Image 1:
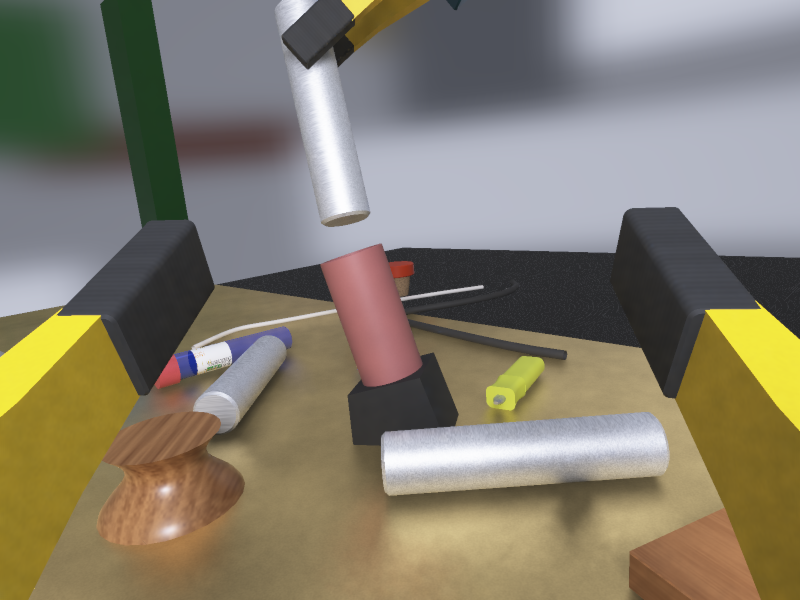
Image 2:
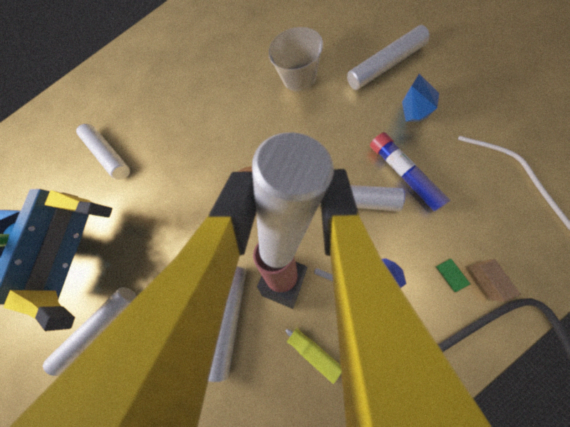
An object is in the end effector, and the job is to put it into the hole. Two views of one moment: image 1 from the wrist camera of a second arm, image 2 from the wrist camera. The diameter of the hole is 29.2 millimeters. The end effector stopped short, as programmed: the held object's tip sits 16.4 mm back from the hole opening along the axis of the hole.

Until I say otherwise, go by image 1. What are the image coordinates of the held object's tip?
(346, 220)
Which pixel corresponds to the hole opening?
(350, 253)
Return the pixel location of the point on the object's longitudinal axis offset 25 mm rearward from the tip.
(335, 173)
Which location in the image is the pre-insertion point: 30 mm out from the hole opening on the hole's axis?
(330, 196)
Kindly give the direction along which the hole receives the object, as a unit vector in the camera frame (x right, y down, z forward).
[0.32, 0.94, 0.14]
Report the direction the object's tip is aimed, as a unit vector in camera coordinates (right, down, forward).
[0.22, 0.97, -0.03]
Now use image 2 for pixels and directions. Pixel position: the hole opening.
(273, 253)
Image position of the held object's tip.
(277, 250)
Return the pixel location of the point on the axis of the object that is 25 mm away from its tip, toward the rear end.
(279, 240)
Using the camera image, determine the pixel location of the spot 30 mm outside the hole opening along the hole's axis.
(267, 238)
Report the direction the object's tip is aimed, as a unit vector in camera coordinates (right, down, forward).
[-0.08, 0.39, 0.92]
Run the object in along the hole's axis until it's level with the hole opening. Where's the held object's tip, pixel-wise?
(279, 257)
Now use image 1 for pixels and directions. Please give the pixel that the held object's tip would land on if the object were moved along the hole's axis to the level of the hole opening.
(357, 251)
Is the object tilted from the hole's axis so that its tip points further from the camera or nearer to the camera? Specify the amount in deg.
10° nearer
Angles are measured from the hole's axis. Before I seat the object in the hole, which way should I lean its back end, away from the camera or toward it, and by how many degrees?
Toward the camera, by 10 degrees.
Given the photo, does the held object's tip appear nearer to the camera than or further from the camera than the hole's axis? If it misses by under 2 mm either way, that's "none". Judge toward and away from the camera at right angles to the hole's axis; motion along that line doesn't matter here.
further
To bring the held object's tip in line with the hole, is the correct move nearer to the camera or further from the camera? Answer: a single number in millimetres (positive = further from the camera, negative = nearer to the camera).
-5.5
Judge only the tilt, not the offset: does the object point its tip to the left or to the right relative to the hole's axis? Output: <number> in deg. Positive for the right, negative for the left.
-7
